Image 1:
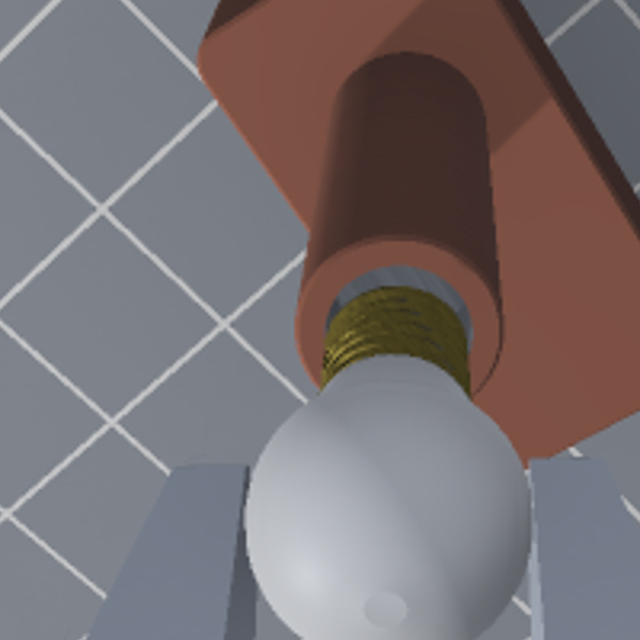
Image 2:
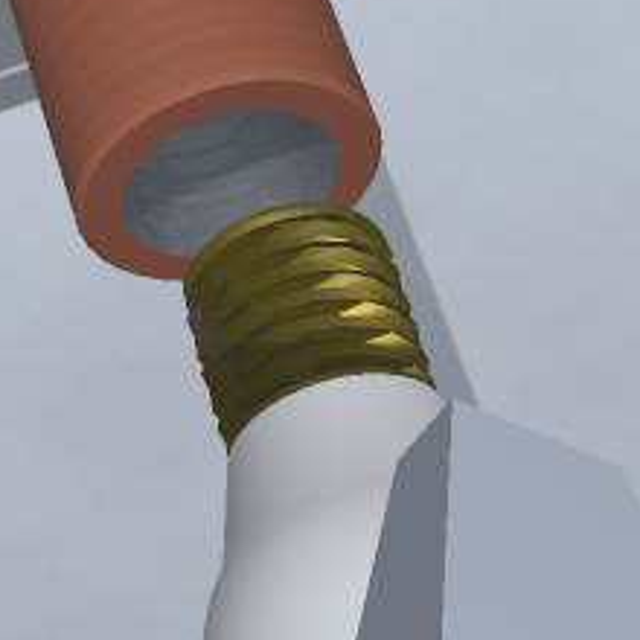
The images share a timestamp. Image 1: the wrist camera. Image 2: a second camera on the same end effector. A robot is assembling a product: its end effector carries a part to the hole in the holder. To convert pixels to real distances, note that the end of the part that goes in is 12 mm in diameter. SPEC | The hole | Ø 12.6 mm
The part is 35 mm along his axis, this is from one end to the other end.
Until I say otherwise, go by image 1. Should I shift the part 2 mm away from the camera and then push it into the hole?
Not yet. Tilt the part's tail end 3° toward the camera, pivoting on its leading end. Then make that move, and push it straight in.
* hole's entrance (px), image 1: (399, 334)
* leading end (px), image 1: (397, 347)
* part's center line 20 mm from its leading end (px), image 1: (391, 483)
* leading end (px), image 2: (284, 267)
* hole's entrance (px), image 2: (231, 185)
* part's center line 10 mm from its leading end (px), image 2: (329, 413)
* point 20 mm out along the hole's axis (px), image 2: (334, 478)
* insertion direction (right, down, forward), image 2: [-0.30, -0.82, 0.49]
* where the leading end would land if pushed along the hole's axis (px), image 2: (255, 188)
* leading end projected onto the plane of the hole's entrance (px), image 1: (398, 317)
